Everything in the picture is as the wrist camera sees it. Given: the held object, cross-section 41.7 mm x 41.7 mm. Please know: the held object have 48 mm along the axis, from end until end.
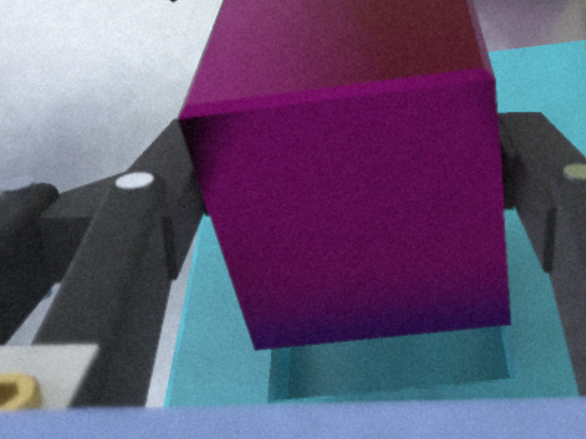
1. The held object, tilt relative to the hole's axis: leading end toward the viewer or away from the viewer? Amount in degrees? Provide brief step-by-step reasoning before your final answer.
Leading end at x=380, y=252
30 mm back along its center line: x=355, y=118
If it were straight, that would be at x=356, y=135
The difference has a component of 17.3 px away from the viewer
At about 4.1 px/mm, that's 17.3 / 4.1 = 4.2 mm
Its tail end leans asin(4.2 / 30) = 8° that way, so its leading end points toward the viewer
=> Toward, 8 deg
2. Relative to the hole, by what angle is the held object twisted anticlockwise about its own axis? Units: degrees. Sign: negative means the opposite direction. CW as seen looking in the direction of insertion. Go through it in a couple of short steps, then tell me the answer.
Across its leading end, its midline runs from x=276, y=263 to x=486, y=241
Matched to the hole, that would run from x=276, y=263 to x=486, y=241
So it's rolled about 0°
=> 0
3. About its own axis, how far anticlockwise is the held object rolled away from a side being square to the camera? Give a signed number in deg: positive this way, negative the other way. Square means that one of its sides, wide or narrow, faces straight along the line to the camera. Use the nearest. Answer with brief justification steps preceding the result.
Across its leading end, its midline runs from x=276, y=263 to x=486, y=241
Square to the camera, that would run from x=275, y=272 to x=484, y=232
So it's rolled about 6° clockwise
=> -6
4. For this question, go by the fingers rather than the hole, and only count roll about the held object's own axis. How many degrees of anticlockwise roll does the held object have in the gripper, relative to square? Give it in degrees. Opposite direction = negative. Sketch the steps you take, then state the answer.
Across its leading end, its midline runs from x=276, y=263 to x=486, y=241
Square in the fingers, that would run from x=276, y=265 to x=486, y=239
So it's rolled about 1° clockwise
=> -1
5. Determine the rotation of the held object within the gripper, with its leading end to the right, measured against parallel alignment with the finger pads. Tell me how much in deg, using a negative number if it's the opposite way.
+8
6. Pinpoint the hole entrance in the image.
x=386, y=285
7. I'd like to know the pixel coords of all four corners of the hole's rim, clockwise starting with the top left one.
x=287, y=214, x=480, y=193, x=513, y=375, x=272, y=397
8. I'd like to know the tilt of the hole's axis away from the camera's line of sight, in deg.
36 deg
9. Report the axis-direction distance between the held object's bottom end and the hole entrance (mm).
10.2 mm
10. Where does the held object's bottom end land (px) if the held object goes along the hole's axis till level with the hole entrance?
x=386, y=285
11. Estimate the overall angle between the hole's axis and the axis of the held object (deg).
8 deg
